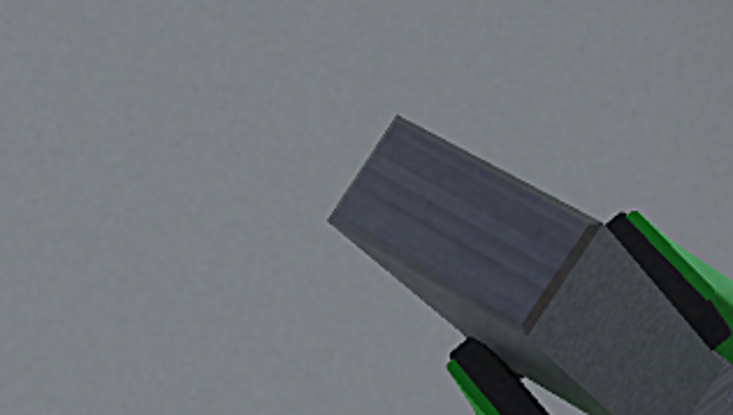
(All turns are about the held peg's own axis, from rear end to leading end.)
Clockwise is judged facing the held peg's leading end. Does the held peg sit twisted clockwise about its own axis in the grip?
No

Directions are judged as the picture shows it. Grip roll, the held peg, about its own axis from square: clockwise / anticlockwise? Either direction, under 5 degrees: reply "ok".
Anticlockwise

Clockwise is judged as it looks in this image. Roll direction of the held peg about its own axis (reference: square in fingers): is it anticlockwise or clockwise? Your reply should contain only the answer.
Anticlockwise

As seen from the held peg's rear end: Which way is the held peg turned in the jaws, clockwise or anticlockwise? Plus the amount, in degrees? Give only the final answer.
Clockwise, 17 degrees
